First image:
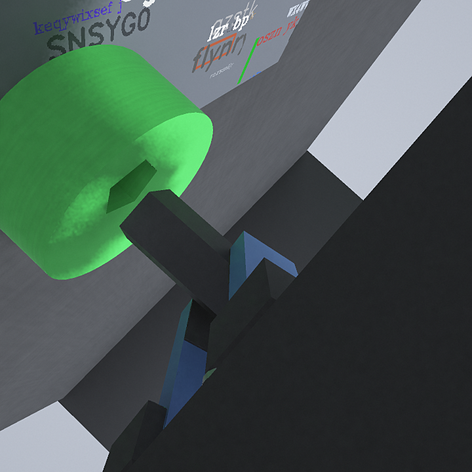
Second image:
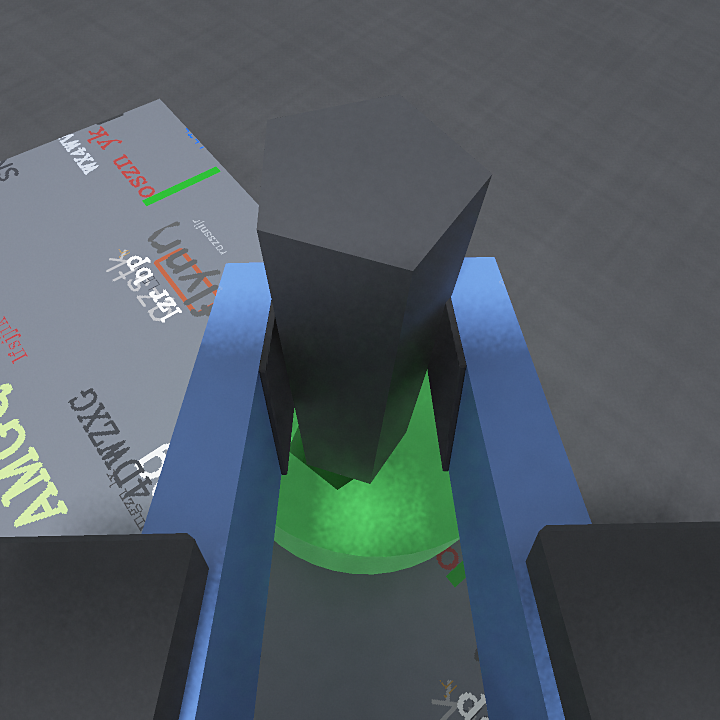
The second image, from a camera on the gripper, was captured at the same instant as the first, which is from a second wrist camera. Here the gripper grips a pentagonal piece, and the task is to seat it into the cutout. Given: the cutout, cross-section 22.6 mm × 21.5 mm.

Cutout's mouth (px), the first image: (131, 187)
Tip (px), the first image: (144, 212)
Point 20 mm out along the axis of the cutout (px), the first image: (176, 229)
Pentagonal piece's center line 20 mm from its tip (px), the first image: (191, 254)
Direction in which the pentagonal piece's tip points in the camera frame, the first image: [-0.75, -0.66, 0.08]
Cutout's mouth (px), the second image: (339, 436)
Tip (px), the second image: (352, 432)
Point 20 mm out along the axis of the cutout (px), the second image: (342, 400)
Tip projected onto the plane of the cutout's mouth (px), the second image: (350, 447)
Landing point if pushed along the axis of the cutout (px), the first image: (123, 192)
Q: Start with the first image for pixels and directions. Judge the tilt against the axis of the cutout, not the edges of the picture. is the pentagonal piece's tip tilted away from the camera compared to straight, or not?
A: yes
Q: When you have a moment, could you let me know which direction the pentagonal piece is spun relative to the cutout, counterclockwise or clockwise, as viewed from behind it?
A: Counterclockwise
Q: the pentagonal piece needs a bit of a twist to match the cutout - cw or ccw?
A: cw
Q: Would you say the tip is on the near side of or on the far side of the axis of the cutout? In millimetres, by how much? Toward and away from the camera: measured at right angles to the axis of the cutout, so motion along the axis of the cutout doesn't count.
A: 1 mm to the near side
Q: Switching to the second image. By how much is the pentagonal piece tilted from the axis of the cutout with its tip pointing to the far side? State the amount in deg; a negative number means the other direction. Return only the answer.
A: +1
